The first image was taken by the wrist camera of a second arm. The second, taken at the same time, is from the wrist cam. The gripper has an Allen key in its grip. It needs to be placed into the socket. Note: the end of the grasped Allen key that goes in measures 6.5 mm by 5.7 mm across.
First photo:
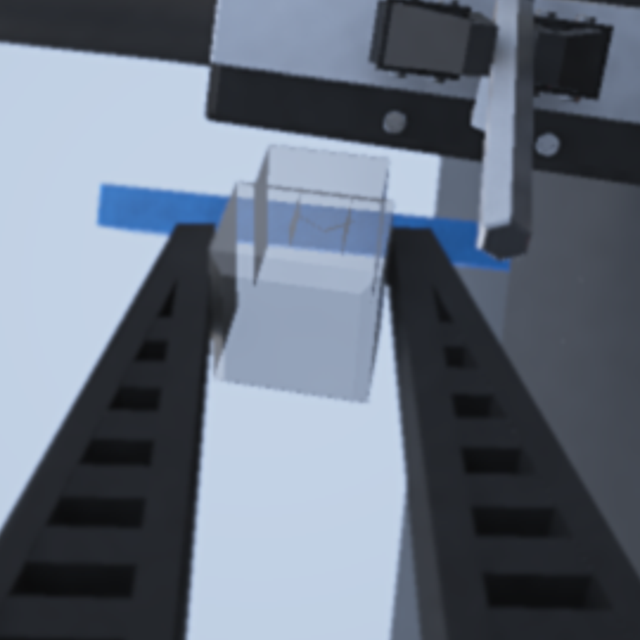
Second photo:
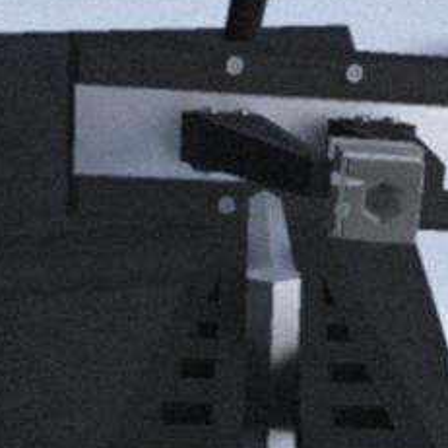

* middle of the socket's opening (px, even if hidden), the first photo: (326, 203)
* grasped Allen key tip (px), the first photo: (504, 242)
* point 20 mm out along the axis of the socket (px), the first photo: (350, 115)
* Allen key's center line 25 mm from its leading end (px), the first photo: (508, 129)
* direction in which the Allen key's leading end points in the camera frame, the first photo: [-0.20, 0.63, -0.75]
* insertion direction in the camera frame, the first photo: [-0.21, 0.63, -0.75]
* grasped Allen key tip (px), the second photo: (264, 207)
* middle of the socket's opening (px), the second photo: (382, 201)
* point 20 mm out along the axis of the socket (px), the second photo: (400, 221)
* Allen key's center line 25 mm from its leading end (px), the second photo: (266, 234)
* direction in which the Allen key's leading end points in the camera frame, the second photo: [0.02, -0.25, 0.97]
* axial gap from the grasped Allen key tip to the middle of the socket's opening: 0 mm
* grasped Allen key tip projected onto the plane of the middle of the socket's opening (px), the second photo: (264, 207)
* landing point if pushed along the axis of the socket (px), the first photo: (504, 243)

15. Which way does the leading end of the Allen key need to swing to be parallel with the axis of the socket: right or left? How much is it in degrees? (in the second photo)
0 degrees

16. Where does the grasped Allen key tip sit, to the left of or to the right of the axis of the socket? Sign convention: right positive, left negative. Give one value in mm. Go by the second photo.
-21

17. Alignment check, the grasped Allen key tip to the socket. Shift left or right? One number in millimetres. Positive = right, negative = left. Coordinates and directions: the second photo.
+21

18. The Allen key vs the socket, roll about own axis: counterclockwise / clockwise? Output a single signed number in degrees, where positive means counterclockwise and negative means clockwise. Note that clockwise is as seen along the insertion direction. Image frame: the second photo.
+2

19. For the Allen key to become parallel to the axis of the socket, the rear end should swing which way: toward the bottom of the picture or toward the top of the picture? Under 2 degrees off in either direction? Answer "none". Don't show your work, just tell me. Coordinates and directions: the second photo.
none

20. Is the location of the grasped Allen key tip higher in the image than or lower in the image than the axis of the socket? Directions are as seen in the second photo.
lower

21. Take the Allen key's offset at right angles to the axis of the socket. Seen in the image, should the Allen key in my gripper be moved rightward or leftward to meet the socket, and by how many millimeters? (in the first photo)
Leftward, 21 mm

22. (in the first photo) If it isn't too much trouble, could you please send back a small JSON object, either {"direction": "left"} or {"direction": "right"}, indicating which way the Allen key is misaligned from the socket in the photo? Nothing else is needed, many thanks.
{"direction": "right"}
